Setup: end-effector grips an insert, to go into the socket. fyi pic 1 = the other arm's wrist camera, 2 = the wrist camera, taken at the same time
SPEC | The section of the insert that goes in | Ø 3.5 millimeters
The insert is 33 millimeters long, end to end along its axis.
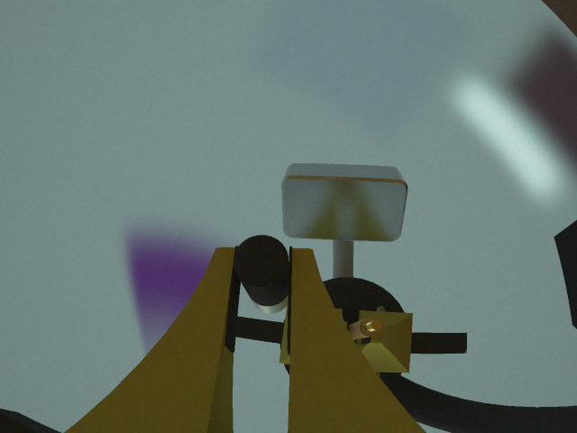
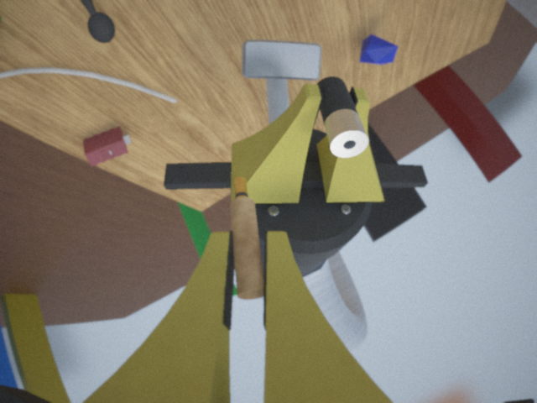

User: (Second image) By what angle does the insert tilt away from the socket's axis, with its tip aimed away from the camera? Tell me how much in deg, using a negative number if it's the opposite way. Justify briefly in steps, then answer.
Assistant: Tip at (240, 180)
30 mm back along its center line: (250, 281)
If it were straight, that would be at (242, 284)
The difference has a component of 2.7 px toward the camera
At about 1.56 px/mm, that's 2.7 / 1.56 = 1.7 mm
Its tail end leans asin(1.7 / 30) = 3° that way, so its tip points away from the camera
So: 3
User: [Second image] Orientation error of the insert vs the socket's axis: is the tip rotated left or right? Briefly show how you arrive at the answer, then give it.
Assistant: Tip at (240, 180)
30 mm back along its center line: (250, 281)
If it were straight, that would be at (242, 284)
The difference has a component of 9.2 px right
At about 4.22 px/mm, that's 9.2 / 4.22 = 2.2 mm
Its tail end leans asin(2.2 / 30) = 4° that way, so its tip points left
So: left
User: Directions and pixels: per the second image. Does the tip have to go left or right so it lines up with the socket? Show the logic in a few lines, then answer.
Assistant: Tip at (240, 180), socket at (349, 144)
Gap along the axis ≈ 6.9 mm
Pushed straight in, it lands at (240, 162)
Its miss has a component of 112.3 px left
Scale that way ≈ 3.43 px/mm
Offset = 112.3 / 3.43 = 32.7 mm
So: right
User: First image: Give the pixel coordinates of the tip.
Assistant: (376, 324)
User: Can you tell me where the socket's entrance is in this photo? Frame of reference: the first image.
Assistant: (271, 294)
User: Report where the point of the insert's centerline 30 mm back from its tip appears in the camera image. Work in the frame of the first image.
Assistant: (354, 331)
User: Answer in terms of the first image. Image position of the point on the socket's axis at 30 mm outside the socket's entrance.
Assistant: (277, 314)
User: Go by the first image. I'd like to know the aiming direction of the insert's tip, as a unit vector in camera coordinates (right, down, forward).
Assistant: [0.03, -0.42, -0.91]
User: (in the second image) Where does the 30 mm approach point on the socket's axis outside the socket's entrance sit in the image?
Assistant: (376, 238)
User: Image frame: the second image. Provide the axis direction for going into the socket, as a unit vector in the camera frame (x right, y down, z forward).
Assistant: [-0.07, -0.84, 0.53]
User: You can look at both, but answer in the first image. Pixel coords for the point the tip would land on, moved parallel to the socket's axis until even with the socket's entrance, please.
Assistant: (382, 320)
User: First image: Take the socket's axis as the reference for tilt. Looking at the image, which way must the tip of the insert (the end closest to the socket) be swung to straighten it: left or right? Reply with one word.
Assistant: left
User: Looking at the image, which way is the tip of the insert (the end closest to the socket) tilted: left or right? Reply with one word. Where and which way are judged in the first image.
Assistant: right
